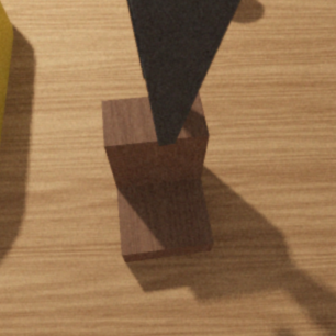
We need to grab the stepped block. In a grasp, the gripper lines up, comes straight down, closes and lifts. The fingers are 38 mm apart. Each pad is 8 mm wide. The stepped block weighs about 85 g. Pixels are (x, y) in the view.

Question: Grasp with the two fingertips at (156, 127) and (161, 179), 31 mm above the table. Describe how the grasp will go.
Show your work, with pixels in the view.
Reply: Way in: clear.
The fingers overlap it by 32 mm from their tips.
Width at the pads: 29 mm
Once gripped, the pads press on it head-on.
Weight: about 85 g
Center of mass: (158, 170), 11 mm horizontally from the middle of where it's gripped
The pads can hold that.
Answer: It's held firmly, and lifts cleanly.
